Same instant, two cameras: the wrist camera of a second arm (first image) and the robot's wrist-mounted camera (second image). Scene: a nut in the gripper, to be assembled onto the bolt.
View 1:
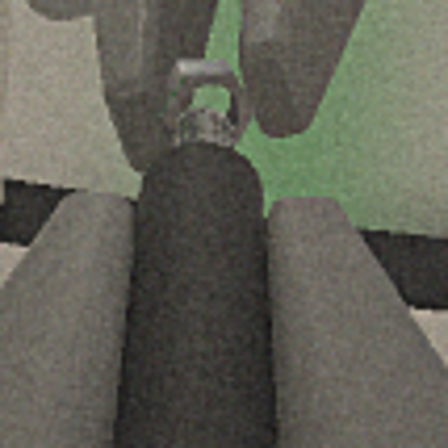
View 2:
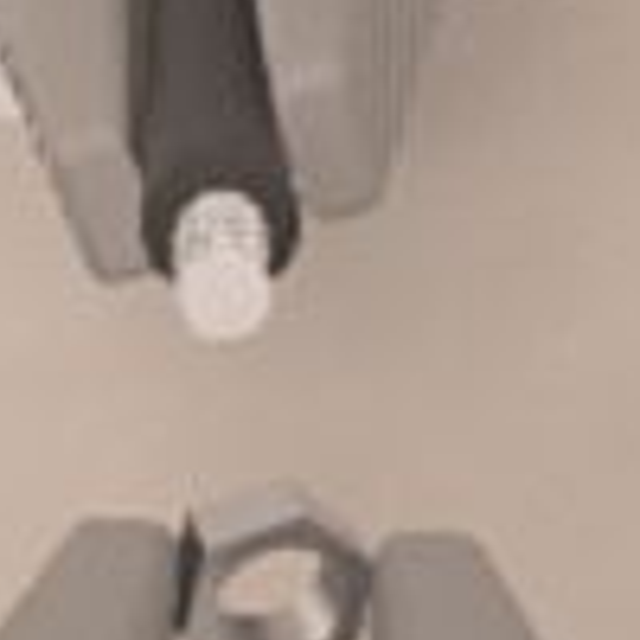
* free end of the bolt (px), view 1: [202, 133]
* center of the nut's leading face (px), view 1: [208, 114]
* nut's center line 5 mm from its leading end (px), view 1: [201, 100]
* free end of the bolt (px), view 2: [224, 300]
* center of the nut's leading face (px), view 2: [259, 561]
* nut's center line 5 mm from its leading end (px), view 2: [280, 604]
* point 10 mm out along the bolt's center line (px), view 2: [228, 361]
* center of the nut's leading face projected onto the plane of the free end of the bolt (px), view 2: [248, 404]
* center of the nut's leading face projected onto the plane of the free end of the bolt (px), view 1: [207, 200]
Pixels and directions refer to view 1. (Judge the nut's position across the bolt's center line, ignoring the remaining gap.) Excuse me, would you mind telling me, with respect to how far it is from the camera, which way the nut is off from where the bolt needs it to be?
Too far from the camera
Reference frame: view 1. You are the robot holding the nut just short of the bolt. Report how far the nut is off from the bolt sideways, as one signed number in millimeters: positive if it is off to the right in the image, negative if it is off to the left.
+0.6 mm
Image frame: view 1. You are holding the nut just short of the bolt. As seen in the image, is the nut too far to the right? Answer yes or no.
Yes
